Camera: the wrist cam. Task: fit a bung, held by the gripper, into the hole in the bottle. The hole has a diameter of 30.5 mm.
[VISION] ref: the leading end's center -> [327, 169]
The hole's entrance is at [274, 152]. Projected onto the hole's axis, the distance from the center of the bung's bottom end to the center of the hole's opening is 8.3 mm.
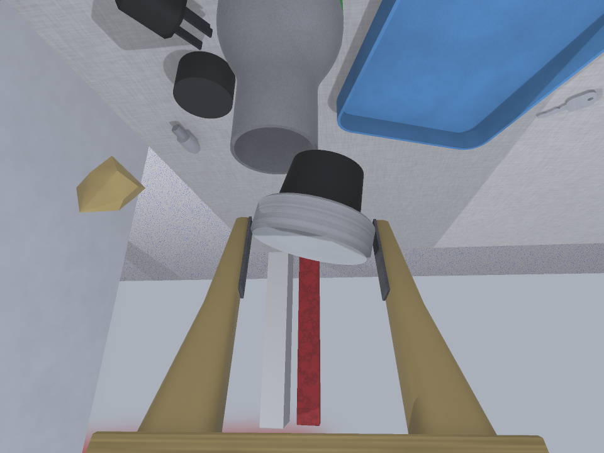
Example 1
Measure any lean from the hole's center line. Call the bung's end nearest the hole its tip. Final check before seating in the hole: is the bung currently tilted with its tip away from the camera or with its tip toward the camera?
It is tilted with its tip 5° toward the camera.

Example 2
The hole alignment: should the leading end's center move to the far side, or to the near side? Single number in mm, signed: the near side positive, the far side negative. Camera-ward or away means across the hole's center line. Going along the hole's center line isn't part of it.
-2.1

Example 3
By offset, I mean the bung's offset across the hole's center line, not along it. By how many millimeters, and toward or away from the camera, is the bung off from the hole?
2.1 mm toward the camera.

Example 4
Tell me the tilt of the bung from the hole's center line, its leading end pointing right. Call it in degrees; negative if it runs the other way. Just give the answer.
+13

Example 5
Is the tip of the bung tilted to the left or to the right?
The tip is tilted to the right.
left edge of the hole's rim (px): [234, 151]
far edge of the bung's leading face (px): [325, 183]
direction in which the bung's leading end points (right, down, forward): [0.24, -0.93, 0.29]
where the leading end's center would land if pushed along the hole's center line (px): [327, 150]
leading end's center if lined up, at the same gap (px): [273, 171]
